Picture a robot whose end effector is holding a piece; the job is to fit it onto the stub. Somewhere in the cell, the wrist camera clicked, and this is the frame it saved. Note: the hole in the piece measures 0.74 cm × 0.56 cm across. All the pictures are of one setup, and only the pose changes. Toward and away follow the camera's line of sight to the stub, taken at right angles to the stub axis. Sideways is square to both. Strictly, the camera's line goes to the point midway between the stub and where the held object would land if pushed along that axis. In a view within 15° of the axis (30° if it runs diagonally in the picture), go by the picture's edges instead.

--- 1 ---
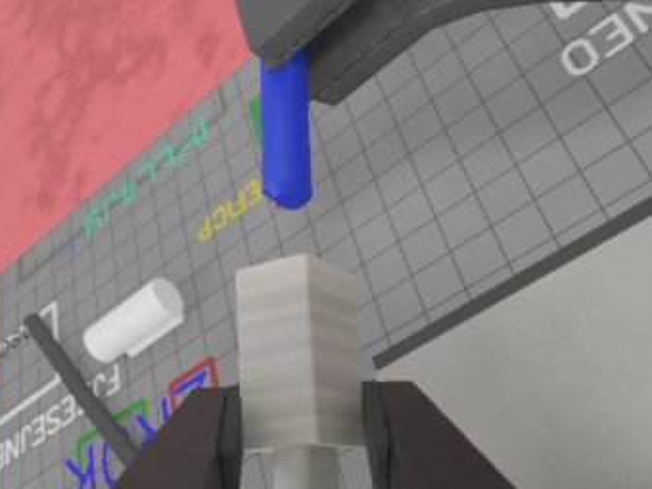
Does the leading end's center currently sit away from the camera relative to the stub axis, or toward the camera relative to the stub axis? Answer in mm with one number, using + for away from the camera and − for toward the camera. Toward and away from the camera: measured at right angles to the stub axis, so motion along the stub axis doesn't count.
+1.1
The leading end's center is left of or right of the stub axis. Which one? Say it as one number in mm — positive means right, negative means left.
+0.7
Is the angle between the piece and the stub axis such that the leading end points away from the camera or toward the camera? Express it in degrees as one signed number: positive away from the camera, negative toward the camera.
-7.0
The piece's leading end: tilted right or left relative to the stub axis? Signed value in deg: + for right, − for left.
-1.2
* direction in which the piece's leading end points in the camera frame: [-0.05, -0.97, 0.24]
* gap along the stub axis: 9.1 mm

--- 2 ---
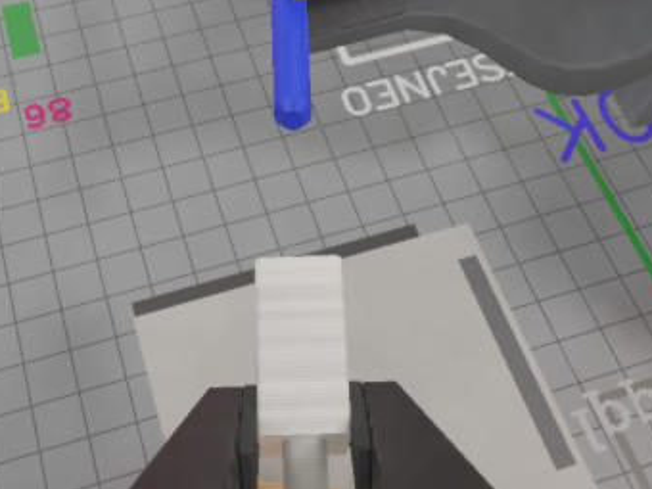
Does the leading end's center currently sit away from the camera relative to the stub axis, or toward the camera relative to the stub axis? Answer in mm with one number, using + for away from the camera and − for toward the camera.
0.0
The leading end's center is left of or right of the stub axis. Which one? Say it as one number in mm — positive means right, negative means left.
0.0
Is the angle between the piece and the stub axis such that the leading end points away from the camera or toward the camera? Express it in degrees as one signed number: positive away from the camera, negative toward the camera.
0.0
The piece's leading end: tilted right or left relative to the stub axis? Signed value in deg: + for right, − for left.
0.0
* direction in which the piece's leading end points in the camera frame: [-0.03, -0.93, 0.35]
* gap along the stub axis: 23.0 mm

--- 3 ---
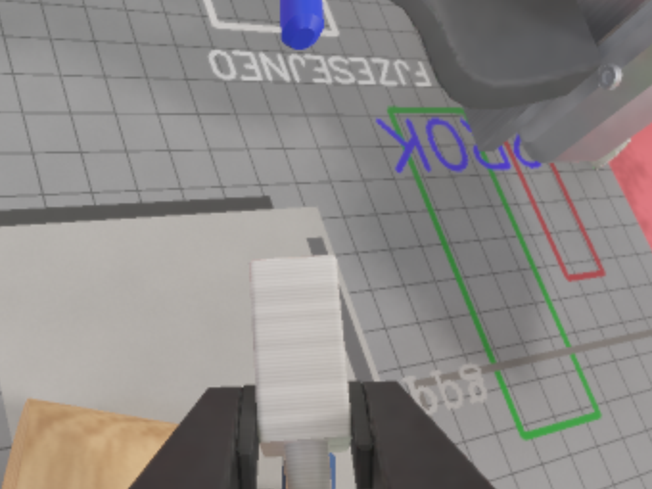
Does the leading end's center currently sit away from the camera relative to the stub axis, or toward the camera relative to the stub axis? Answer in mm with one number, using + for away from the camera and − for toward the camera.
+3.6
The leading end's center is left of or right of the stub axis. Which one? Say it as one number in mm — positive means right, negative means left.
-2.3
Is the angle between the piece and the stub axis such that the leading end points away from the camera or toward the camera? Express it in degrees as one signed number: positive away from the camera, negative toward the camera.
-3.4
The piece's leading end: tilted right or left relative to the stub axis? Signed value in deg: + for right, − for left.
-2.1
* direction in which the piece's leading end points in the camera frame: [-0.07, -0.95, 0.30]
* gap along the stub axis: 32.7 mm

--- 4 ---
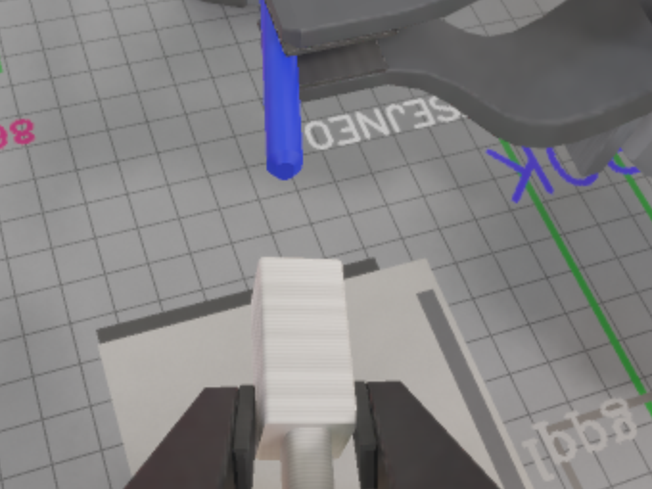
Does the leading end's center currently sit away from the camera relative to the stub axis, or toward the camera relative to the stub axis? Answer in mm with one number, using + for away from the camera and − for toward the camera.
-3.7
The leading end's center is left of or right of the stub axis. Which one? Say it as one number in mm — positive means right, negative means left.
+0.5
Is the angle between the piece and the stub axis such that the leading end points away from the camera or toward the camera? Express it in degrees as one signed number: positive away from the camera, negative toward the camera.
+7.2
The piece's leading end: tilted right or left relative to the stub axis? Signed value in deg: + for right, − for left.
-0.7
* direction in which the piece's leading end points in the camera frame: [-0.06, -0.88, 0.48]
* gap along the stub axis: 18.9 mm

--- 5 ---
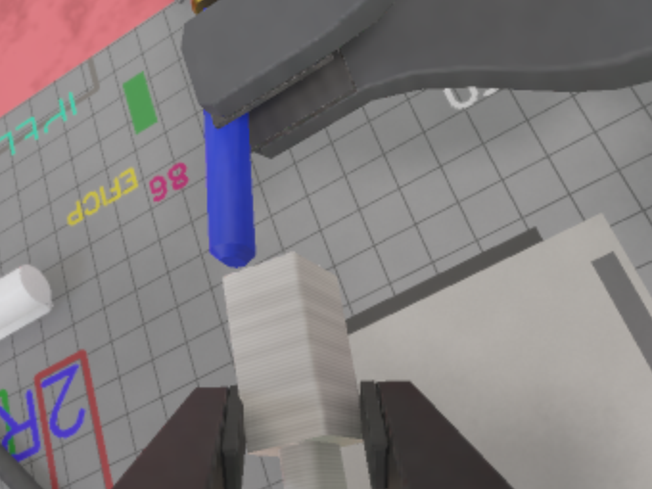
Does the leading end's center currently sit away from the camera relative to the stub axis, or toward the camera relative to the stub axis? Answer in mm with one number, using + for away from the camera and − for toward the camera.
-2.9
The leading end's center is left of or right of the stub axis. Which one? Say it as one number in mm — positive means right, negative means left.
+5.8
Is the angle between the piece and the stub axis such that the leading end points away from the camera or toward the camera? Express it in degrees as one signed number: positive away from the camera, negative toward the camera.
+0.7
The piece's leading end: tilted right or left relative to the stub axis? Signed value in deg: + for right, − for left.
-5.3
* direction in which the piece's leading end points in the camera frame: [-0.16, -0.94, 0.29]
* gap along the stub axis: 3.2 mm

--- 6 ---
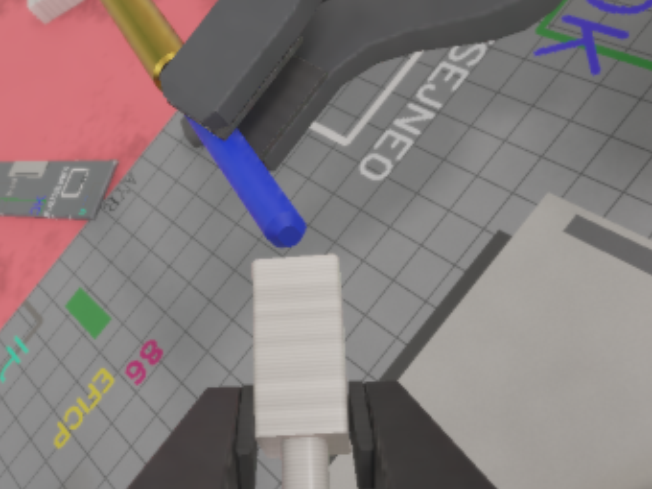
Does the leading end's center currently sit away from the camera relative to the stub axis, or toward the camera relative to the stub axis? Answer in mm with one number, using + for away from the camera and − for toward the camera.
+0.2
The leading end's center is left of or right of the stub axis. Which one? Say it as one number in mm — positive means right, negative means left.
-1.9
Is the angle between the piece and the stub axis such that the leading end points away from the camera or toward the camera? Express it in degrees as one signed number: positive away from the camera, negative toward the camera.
-6.7
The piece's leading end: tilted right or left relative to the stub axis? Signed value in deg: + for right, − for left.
+28.9
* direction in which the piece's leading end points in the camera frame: [-0.03, -0.93, 0.35]
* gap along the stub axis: 5.8 mm

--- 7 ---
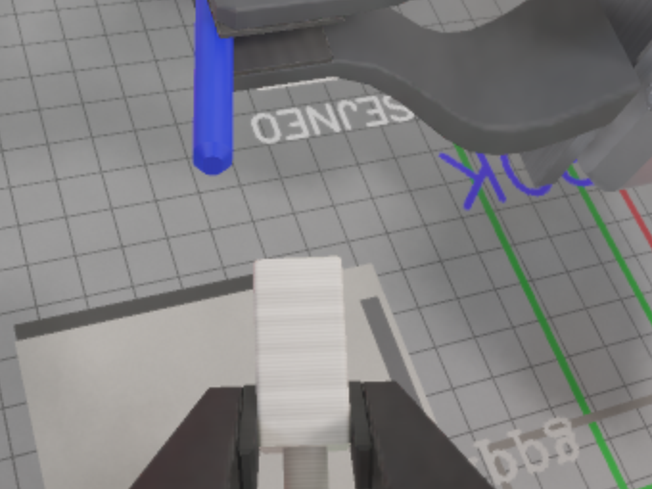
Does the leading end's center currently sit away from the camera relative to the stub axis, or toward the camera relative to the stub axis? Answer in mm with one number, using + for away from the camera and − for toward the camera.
+1.1
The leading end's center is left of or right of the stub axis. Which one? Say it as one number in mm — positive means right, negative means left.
+10.2
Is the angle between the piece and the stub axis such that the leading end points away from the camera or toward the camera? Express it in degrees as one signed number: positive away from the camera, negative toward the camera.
-7.6
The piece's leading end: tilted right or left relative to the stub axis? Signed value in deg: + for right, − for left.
-0.9
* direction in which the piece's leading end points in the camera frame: [-0.04, -0.97, 0.23]
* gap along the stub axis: 14.2 mm

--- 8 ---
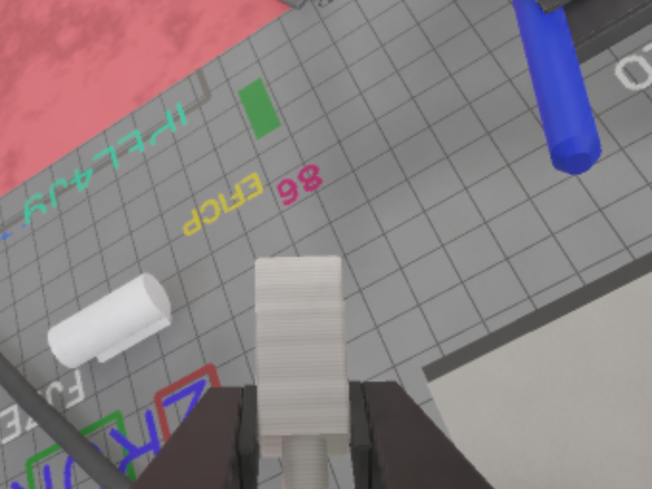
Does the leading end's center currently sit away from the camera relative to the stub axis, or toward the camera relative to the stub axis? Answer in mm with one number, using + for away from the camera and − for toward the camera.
+9.8
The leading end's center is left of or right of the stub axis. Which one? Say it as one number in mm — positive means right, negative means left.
-32.7
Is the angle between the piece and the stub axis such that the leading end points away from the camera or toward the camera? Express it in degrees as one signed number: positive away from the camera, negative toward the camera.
-0.5
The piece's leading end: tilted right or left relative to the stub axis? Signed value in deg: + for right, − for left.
+3.1
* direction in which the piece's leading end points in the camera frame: [-0.03, -0.93, 0.35]
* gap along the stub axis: 2.3 mm
